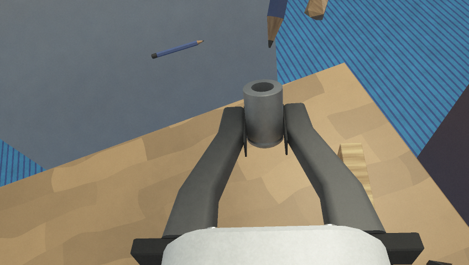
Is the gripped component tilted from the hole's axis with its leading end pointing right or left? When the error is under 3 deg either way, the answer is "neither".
Left

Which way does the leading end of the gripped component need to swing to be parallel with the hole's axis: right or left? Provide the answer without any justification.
Right

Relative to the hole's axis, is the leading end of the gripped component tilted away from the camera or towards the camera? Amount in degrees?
19 deg towards

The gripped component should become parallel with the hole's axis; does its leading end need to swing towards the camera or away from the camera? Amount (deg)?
19 deg away

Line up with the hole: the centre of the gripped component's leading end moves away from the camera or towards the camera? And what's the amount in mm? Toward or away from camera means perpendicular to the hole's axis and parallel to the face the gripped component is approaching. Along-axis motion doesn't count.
0.2 mm away

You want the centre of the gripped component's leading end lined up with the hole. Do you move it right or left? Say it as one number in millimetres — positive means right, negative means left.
-3.6

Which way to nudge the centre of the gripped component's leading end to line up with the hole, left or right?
Left
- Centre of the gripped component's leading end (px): (269, 47)
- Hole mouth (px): (262, 86)
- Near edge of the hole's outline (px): (262, 91)
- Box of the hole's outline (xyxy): [251, 82, 274, 91]
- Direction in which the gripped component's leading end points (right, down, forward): [-0.17, 0.95, 0.25]

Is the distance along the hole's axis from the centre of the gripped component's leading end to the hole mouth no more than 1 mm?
No
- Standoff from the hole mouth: 17.4 mm
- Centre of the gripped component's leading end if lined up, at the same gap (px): (260, 48)
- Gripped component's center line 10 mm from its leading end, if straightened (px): (268, 22)
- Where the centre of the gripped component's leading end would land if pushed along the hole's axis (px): (270, 86)
